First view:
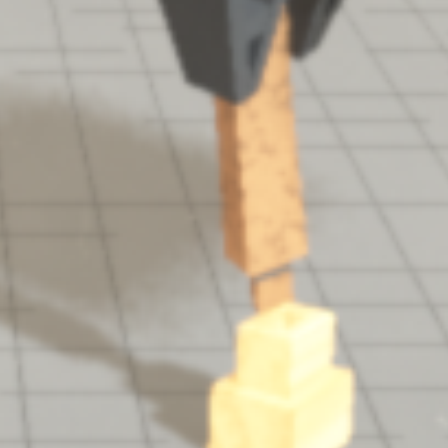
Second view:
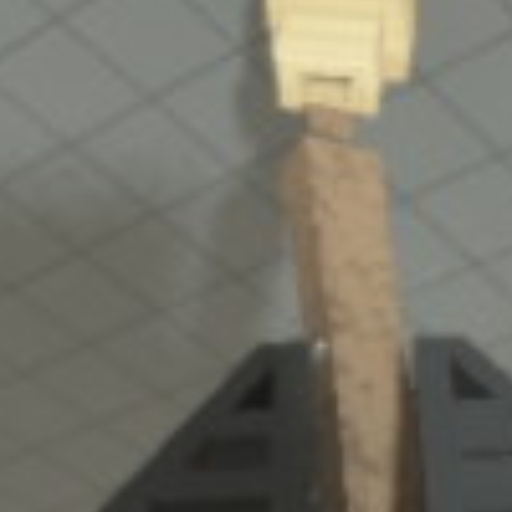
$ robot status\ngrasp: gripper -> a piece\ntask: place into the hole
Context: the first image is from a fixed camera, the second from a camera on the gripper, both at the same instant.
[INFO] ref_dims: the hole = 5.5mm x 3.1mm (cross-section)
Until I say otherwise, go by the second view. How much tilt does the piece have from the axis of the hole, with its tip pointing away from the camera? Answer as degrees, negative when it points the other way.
3
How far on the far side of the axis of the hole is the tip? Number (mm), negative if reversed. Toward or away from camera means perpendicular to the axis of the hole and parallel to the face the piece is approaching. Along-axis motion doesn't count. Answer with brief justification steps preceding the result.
The second view: tip at x=323, y=114, hole at x=325, y=88
The first view: tip at x=270, y=303, hole at x=286, y=318
Let g be the gap along the axis, d the offset away from the second view's camera, and s the offset to the right in the second view
s ≈ 0.4 mm
In the second view it looks 2.5 mm out along the axis: 0.71 g + 0.7 d = 2.5
In the first view it looks -1.9 mm across the axis (right is positive): -0.75 d - 0.66 s = -1.9
Solving: g = 1.4 mm, d = 2.2 mm
Answer: 2.2
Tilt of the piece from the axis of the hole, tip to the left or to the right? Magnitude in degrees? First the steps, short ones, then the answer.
Tip at x=323, y=114
30 mm back along its center line: x=354, y=357
If it were straight, that would be at x=269, y=358
The difference has a component of 82.5 px to the right
At about 11.54 px/mm, that's 82.5 / 11.54 = 7.1 mm
Its tail end leans asin(7.1 / 30) = 14° that way, so its tip points to the left
Answer: left, 14°
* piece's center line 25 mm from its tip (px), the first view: x=254, y=116
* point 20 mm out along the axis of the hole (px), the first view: x=295, y=154
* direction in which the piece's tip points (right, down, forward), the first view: [0.10, 0.83, 0.55]
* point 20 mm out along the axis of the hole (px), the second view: x=290, y=243
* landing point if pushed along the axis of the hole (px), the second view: x=325, y=104
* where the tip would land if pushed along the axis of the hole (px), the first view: x=270, y=313
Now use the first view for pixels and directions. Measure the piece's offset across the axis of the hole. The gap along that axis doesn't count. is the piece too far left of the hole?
yes
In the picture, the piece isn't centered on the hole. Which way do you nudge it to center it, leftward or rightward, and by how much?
Rightward, 1.9 mm
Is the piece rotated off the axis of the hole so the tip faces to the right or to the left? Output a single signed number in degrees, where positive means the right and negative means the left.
7
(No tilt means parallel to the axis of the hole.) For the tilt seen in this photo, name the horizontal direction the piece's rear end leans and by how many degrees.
Left, 7°
